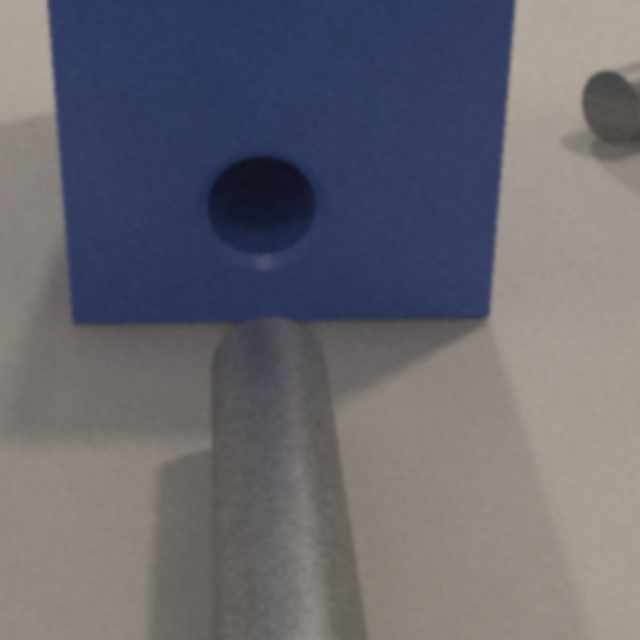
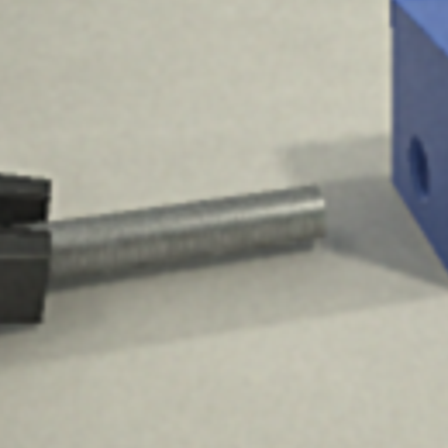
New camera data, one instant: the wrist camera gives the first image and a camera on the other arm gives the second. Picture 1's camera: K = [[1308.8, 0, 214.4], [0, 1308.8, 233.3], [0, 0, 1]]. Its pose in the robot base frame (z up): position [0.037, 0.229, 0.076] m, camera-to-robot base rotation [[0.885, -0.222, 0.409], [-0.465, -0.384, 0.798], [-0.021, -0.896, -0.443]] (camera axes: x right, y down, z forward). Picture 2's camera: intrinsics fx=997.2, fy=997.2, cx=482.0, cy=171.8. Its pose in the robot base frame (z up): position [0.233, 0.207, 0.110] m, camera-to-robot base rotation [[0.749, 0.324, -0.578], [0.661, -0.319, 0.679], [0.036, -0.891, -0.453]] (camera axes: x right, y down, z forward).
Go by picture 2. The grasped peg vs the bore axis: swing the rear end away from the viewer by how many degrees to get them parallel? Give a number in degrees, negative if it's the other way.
+1

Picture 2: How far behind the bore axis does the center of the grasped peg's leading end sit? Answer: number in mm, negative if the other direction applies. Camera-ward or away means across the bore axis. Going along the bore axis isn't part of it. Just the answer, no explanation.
+3.2

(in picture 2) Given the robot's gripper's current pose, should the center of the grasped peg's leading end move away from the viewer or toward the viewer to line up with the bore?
toward
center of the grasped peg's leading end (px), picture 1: (268, 367)
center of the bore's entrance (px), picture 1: (261, 211)
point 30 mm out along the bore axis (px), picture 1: (271, 355)
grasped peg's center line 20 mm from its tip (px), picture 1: (278, 495)
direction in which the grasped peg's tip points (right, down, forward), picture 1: [-0.01, -0.44, 0.90]
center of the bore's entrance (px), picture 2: (418, 169)
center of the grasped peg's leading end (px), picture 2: (319, 211)
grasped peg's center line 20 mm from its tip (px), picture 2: (221, 225)
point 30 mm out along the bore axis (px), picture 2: (276, 188)
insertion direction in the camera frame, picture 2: [0.94, -0.13, 0.33]
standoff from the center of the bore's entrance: 21.4 mm
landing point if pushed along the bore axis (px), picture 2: (418, 196)
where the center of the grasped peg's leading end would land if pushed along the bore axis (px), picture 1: (262, 265)
